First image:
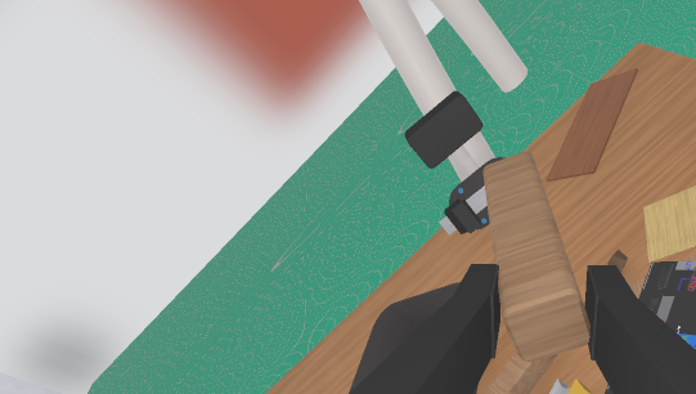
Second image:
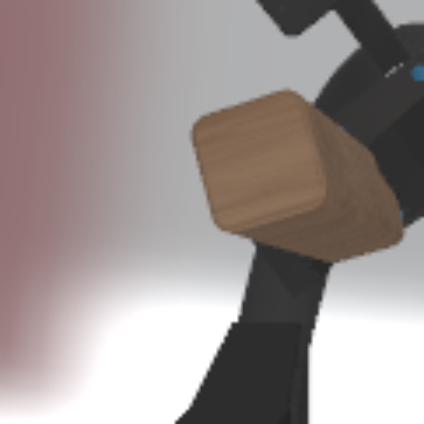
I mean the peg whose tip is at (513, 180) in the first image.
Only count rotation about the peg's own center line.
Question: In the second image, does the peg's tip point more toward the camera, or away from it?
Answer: Toward
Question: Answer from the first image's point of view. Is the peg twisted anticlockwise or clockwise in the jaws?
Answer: Anticlockwise
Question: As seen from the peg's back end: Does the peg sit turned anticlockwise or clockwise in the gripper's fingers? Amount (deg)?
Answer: Anticlockwise, 17°
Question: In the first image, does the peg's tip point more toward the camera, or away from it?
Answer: Away
